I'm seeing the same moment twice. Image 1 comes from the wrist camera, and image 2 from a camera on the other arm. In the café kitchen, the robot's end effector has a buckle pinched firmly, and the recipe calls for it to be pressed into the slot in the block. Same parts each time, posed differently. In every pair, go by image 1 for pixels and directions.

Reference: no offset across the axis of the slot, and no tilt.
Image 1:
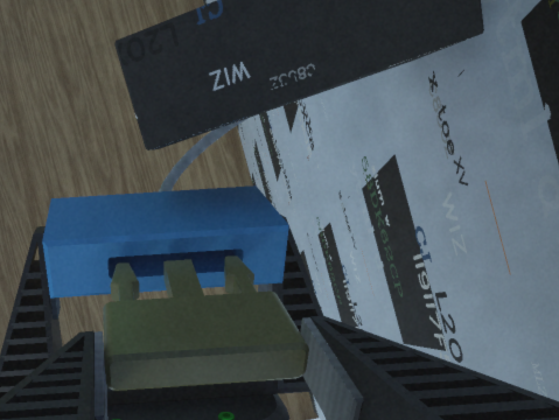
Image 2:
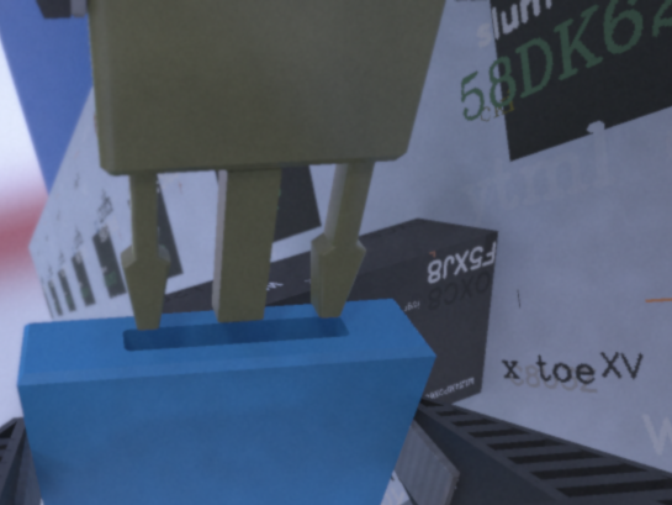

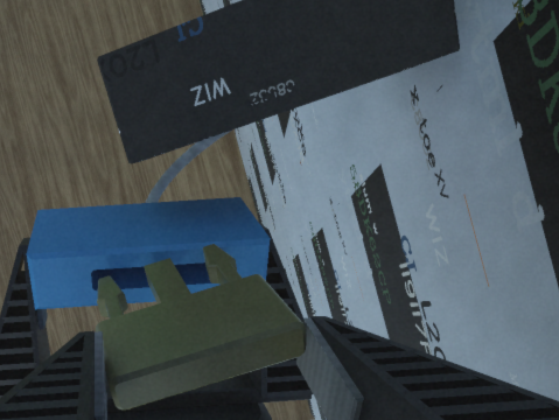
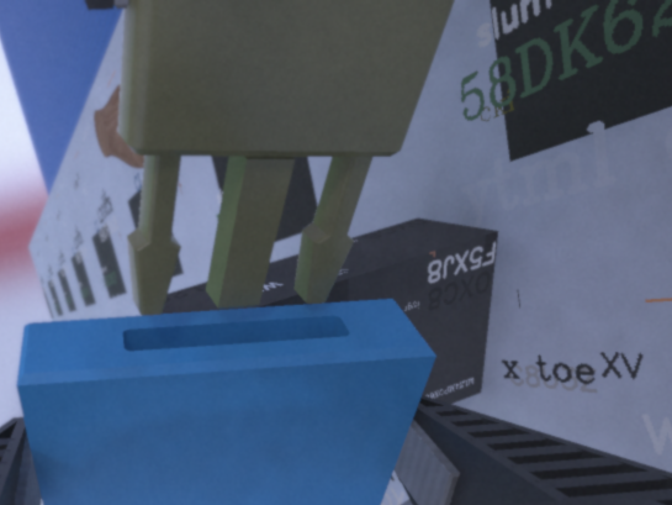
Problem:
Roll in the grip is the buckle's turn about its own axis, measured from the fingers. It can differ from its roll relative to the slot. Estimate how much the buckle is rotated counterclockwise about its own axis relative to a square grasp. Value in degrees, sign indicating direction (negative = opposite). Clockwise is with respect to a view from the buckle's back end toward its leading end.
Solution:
11
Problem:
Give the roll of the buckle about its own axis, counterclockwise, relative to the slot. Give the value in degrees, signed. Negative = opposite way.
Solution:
11
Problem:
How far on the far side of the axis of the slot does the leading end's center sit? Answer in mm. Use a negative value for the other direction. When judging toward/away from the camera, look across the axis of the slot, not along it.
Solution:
-3.5
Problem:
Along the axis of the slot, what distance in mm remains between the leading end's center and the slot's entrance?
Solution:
3.9 mm

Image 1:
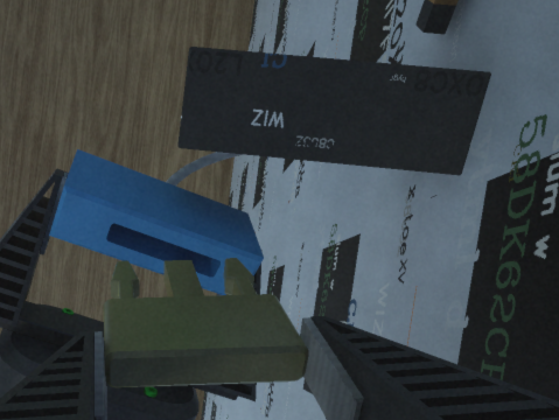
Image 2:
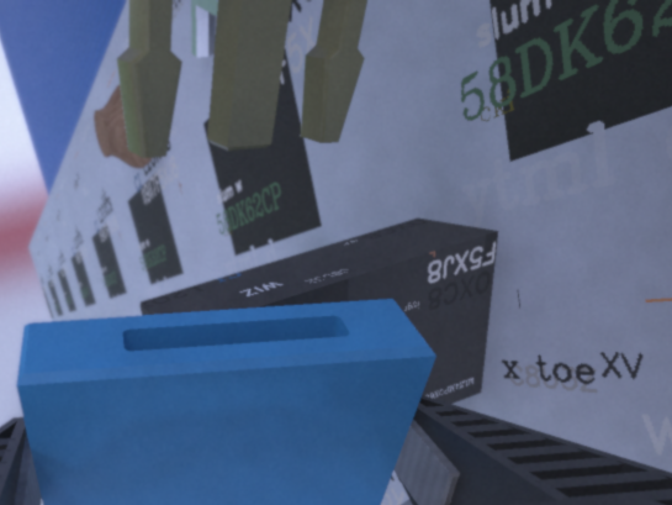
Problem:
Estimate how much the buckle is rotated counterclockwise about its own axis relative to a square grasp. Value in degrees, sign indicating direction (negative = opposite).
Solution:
-2
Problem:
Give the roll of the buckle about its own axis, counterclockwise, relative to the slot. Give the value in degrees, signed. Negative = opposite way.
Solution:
20
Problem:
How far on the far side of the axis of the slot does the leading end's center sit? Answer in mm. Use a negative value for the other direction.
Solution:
-7.1
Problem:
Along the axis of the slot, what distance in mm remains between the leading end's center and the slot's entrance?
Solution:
26.2 mm
